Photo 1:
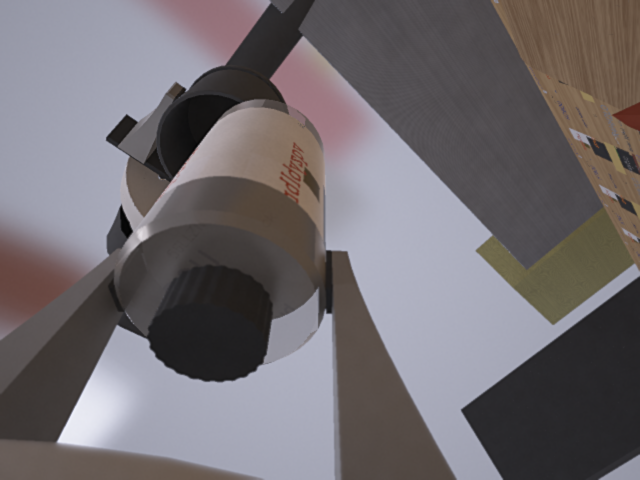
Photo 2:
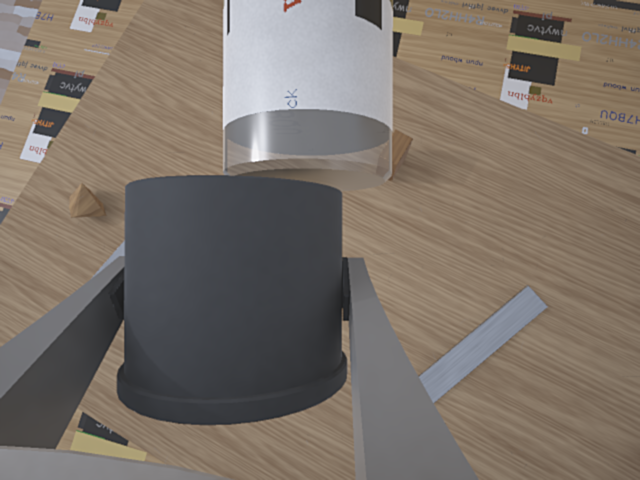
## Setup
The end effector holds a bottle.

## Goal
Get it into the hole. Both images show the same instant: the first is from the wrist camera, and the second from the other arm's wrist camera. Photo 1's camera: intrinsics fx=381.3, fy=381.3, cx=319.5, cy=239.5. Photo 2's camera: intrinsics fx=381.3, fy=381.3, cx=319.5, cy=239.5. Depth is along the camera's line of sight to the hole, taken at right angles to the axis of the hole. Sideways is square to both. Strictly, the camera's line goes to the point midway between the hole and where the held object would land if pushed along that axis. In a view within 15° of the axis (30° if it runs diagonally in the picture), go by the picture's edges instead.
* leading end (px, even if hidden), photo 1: (267, 157)
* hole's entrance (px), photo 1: (218, 153)
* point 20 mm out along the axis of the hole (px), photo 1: (207, 172)
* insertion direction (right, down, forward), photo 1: [0.01, -0.56, 0.83]
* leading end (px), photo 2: (308, 182)
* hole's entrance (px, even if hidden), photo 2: (239, 192)
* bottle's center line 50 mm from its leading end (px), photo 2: (308, 20)
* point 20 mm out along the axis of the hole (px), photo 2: (240, 117)
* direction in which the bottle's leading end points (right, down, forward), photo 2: [0.00, 1.00, 0.00]
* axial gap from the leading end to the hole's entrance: 4.9 mm
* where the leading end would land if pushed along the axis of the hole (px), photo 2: (307, 198)
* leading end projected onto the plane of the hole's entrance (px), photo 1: (268, 153)
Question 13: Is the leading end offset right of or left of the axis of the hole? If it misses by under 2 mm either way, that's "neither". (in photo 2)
right
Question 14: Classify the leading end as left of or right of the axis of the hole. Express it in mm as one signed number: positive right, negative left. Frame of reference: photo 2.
+19.4
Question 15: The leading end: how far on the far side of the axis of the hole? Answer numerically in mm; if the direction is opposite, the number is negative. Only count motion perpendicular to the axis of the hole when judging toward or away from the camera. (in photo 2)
+12.5
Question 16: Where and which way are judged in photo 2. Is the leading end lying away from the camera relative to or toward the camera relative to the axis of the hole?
away
